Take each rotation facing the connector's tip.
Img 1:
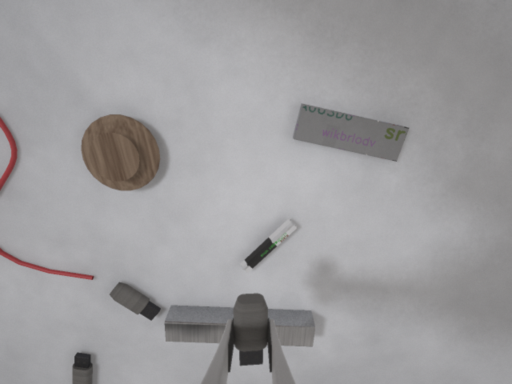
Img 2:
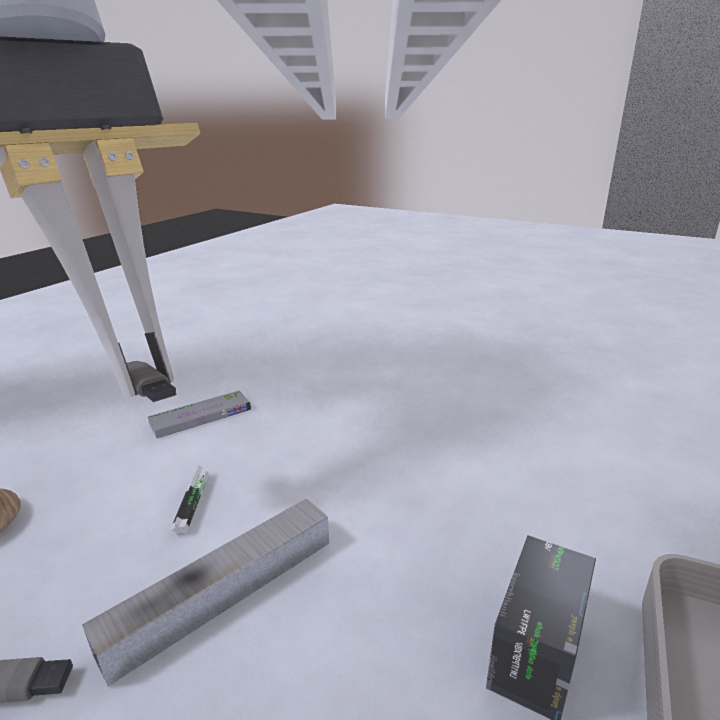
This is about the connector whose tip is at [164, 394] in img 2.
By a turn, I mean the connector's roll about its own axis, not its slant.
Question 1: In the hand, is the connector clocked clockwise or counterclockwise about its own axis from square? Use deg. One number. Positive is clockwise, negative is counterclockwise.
4
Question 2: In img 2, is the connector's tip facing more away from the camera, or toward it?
Toward
